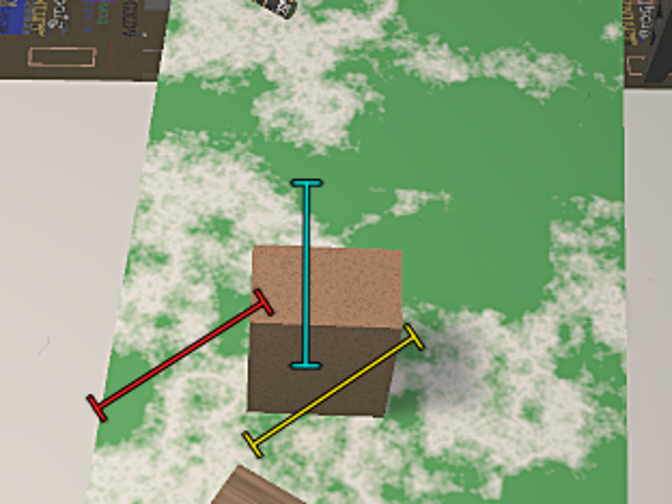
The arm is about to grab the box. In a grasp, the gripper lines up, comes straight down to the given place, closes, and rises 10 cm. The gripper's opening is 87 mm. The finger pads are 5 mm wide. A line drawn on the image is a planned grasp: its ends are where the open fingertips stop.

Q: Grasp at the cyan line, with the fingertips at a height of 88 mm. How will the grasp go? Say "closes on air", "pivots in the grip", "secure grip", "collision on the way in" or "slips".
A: closes on air
